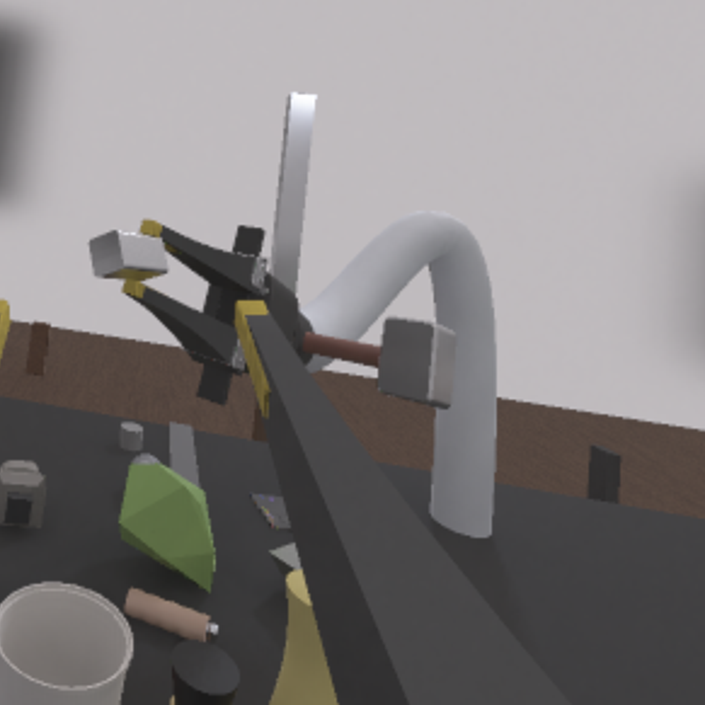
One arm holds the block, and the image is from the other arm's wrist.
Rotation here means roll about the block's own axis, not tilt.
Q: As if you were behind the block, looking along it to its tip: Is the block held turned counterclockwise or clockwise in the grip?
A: Clockwise
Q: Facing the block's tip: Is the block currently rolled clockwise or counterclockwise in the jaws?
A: Counterclockwise
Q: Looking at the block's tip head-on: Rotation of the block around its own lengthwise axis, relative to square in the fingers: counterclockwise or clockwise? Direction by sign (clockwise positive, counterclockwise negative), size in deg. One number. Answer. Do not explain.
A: -24.7
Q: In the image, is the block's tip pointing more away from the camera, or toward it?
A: Toward
